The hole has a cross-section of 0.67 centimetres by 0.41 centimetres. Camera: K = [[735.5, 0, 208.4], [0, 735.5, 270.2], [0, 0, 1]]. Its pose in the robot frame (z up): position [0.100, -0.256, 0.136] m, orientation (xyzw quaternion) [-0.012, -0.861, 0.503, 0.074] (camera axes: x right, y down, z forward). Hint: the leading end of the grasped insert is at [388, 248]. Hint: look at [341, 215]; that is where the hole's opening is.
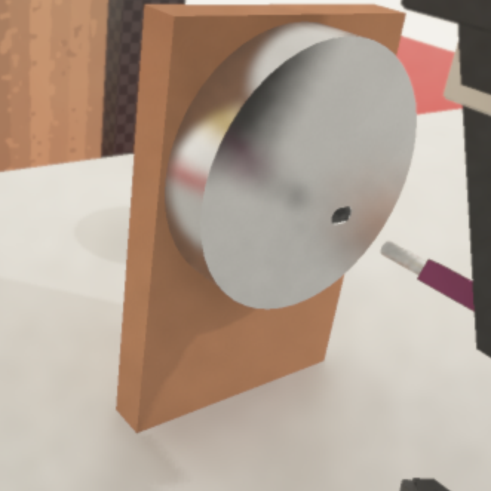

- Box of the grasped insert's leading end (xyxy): [380, 240, 396, 257]
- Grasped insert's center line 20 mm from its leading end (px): [459, 288]
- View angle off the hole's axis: 54°
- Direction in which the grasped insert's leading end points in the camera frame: [-0.62, -0.45, 0.64]
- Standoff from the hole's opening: 0.016 m
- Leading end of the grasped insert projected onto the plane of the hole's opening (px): [340, 221]
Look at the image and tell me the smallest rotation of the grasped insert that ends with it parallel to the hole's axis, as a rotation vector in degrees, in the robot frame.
[0, 0, -2]
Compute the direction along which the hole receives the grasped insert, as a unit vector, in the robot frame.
[0.51, -0.86, 0.00]
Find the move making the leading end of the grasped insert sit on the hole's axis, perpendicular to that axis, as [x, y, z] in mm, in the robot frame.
[0.0, 0.0, 1.6]
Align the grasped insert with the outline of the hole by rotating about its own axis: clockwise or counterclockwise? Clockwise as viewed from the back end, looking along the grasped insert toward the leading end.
Counterclockwise
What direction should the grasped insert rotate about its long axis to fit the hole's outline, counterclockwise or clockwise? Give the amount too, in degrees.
Counterclockwise, 26°
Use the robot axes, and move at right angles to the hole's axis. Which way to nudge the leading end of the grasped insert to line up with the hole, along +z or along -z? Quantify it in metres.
+z, 0.002 m
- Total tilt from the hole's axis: 3°
